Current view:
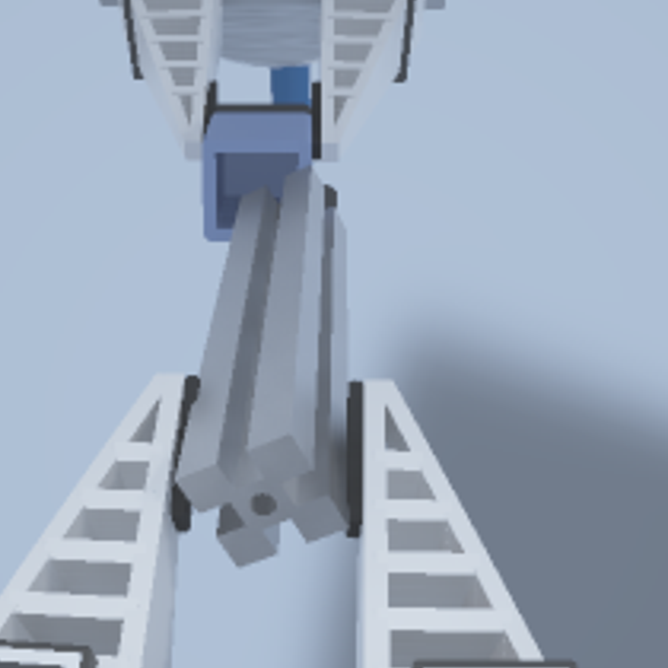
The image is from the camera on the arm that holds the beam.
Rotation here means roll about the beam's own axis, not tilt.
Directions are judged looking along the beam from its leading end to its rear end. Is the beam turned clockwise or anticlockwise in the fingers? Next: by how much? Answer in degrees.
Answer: clockwise, 28 deg
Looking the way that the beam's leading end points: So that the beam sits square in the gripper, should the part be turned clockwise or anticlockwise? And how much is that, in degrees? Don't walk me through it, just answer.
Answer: clockwise, 28 deg
